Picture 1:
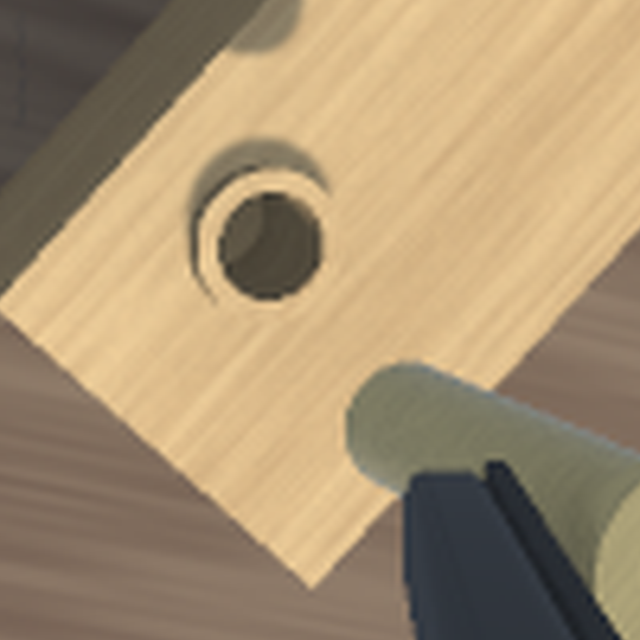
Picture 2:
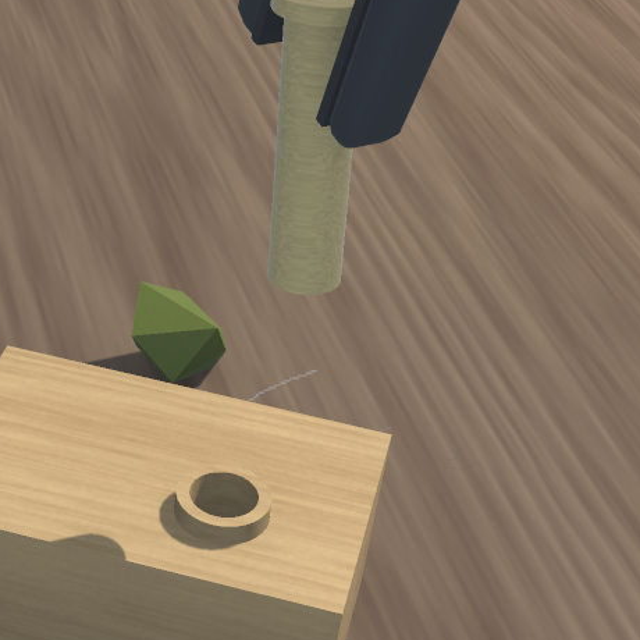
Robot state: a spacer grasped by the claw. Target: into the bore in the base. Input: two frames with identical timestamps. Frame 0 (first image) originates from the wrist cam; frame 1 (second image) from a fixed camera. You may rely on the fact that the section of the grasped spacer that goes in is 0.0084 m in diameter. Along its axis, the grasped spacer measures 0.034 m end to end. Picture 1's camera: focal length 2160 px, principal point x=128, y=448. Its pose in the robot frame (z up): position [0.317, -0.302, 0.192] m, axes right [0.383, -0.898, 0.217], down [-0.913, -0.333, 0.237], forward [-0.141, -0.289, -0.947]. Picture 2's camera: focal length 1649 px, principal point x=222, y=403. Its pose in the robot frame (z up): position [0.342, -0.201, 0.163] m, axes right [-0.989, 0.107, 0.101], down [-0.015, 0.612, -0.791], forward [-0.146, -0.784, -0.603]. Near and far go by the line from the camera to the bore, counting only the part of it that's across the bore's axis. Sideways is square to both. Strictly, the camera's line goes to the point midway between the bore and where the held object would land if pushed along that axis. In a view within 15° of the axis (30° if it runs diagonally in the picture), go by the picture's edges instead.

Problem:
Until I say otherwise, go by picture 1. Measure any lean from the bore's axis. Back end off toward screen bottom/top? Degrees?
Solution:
Toward screen top, 4°
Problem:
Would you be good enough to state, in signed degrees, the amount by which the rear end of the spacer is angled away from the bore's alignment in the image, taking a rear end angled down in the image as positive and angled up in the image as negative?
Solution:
-4°
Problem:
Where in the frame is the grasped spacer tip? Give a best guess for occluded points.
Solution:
x=402, y=424
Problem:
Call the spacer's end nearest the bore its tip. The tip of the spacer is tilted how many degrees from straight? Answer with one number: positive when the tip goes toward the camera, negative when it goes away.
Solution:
+5°
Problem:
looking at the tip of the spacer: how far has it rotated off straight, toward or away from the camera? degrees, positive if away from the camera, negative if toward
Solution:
-5°
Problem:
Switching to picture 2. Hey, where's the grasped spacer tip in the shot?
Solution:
x=304, y=277
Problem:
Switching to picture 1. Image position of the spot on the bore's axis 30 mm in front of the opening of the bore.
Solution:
x=400, y=315
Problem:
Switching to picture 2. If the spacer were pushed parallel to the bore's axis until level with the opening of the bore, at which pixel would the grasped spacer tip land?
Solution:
x=272, y=479
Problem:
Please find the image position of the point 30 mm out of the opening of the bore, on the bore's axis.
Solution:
x=250, y=294
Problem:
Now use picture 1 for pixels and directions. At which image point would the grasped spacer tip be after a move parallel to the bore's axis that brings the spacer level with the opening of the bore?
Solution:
x=272, y=337
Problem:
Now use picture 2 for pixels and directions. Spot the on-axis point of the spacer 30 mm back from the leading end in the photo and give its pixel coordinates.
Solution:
x=323, y=26
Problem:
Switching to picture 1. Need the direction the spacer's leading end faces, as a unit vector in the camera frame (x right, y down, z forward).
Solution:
[-0.32, -0.22, 0.92]
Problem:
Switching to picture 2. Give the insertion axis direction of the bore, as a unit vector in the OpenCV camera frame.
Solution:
[-0.10, 0.79, 0.60]
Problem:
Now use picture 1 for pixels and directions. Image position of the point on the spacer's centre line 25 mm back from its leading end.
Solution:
x=601, y=521
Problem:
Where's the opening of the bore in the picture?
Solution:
x=271, y=246
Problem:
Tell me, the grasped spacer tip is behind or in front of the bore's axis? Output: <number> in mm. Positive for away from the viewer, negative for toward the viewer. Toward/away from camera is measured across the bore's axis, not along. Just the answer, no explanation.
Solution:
4.0
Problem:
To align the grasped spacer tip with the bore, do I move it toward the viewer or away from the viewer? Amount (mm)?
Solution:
toward, 4.0 mm
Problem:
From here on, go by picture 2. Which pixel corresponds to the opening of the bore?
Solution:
x=224, y=494
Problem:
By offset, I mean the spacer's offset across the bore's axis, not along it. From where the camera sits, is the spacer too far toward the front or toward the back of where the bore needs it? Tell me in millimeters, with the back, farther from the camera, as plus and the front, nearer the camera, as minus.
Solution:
+4.4 mm
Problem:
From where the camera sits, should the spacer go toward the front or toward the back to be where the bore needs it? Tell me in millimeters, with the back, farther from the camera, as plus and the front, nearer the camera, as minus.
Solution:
-4.4 mm
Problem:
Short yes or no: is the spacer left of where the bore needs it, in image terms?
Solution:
No
